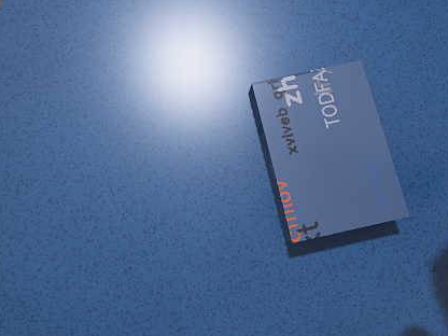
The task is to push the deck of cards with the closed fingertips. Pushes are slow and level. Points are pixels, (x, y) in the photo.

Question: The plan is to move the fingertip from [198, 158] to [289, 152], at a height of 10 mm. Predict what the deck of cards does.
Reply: It slides along with almost no turn.
